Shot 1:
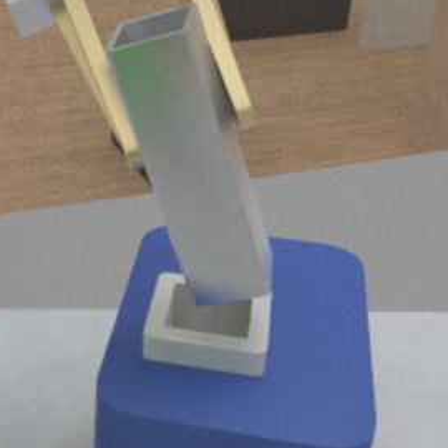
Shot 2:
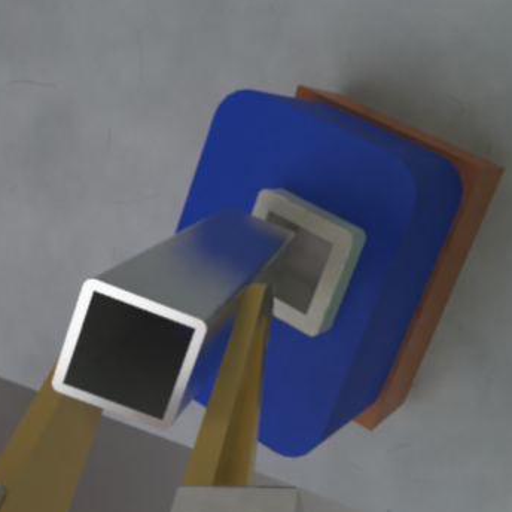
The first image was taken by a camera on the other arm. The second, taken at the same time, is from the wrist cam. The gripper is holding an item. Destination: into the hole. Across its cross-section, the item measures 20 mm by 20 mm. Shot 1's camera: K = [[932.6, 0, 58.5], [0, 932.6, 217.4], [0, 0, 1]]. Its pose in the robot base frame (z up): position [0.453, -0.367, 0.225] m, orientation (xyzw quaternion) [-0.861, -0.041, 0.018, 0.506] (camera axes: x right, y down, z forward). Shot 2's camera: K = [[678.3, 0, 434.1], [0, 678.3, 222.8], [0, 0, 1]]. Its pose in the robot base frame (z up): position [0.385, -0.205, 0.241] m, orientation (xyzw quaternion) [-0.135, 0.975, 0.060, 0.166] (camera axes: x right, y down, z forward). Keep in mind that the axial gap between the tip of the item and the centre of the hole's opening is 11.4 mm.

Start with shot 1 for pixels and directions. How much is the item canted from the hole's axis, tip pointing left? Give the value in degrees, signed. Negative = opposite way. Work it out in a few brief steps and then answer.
Tip at [233, 279]
50 mm back along its center line: [179, 110]
If it were straight, that would be at [255, 102]
The difference has a component of 75.0 px left
At about 4.23 px/mm, that's 75.0 / 4.23 = 17.7 mm
Its back end leans asin(17.7 / 50) = 21° that way, so its tip points right
=> -21
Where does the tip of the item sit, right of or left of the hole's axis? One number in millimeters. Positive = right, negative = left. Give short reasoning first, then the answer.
Tip at [233, 279], hole at [210, 309]
Gap along the axis ≈ 11.4 mm
Pushed straight in, it lands at [229, 315]
Its miss has a component of 20.1 px right
Scale that way ≈ 3.76 px/mm
Offset = 20.1 / 3.76 = 5.3 mm
=> 5.3
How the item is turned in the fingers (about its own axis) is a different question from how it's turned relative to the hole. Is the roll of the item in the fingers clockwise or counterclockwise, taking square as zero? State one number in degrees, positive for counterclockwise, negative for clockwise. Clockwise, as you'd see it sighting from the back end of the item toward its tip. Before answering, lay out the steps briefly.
Across its tip, its midline runs from [197, 286] to [271, 273]
Square in the fingers, that would run from [198, 293] to [269, 266]
So it's rolled about 21° clockwise
=> -21
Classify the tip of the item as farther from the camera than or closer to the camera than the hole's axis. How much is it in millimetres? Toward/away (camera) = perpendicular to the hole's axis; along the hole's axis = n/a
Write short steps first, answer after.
Shot 1: tip at [233, 279], hole at [210, 309]
Shot 2: tip at [249, 253], hole at [287, 262]
Let g be the gap along the axis, d the offset away from shot 1's camera, and s the offset to the right in shot 1
s ≈ 5.3 mm
In shot 1 it looks 8.5 mm out along the axis: 0.83 g + 0.56 d - 0.01 s = 8.5
In shot 2 it looks -4.5 mm across the axis (down is positive): 0.81 d - 0.59 s = -4.5
Solving: g = 11.4 mm, d = -1.7 mm
=> 1.7 mm closer
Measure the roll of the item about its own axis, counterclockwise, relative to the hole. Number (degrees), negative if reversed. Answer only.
0
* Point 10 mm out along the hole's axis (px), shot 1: [213, 278]
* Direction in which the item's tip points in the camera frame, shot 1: [0.34, 0.84, 0.42]
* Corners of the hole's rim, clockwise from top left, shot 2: [268, 210], [333, 243], [306, 315], [243, 280]
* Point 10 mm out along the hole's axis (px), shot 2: [266, 267]
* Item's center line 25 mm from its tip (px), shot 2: [220, 278]
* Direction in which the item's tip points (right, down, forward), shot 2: [0.00, -0.18, 0.98]
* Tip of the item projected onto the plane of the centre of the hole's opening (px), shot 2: [273, 249]
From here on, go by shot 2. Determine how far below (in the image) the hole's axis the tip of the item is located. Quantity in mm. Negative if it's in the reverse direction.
-4.4
